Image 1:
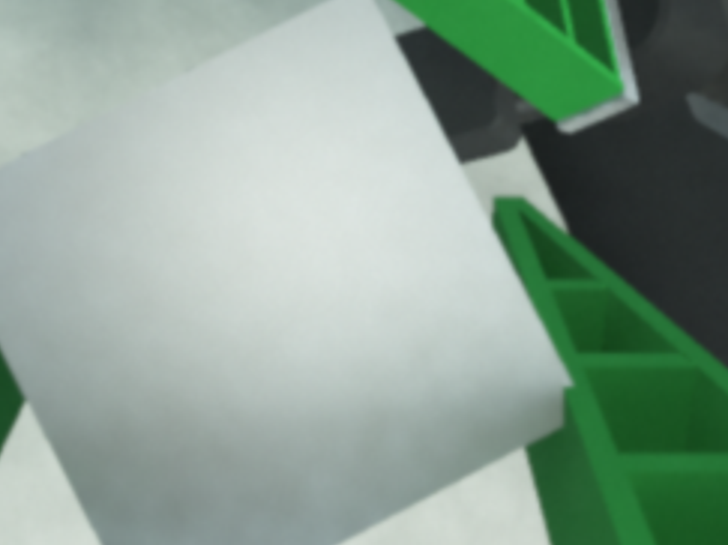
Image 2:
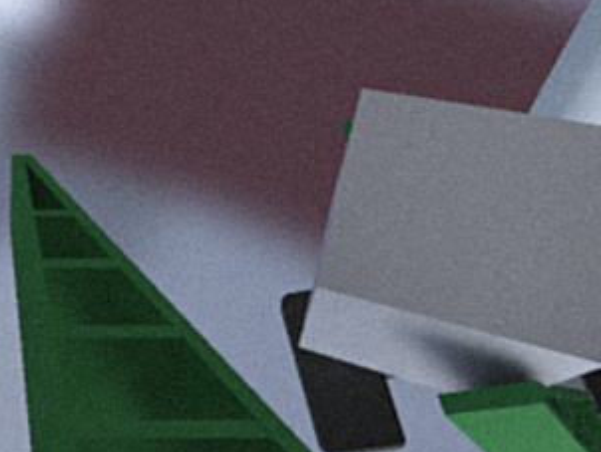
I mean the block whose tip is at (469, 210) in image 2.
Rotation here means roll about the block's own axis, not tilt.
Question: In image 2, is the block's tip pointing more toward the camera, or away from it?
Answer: toward
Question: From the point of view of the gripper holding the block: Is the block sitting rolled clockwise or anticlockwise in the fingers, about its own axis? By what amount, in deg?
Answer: 27° anticlockwise
